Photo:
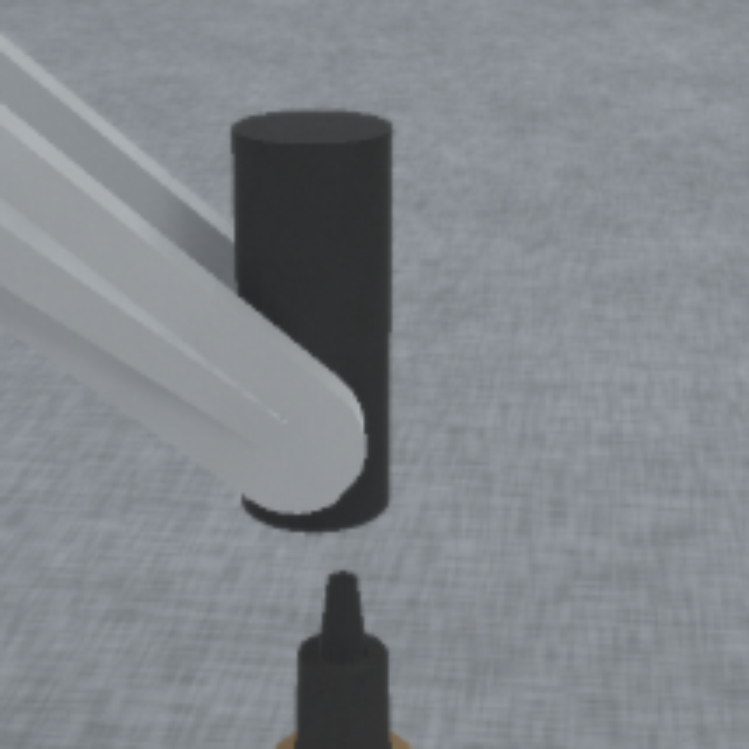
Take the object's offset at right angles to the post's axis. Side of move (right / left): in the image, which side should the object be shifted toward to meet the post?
Right
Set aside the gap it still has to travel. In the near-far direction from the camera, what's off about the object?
It's too far from the camera.
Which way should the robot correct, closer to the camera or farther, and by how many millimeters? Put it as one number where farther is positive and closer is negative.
-5 mm
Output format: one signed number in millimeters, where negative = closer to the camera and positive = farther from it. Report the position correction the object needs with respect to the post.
-5
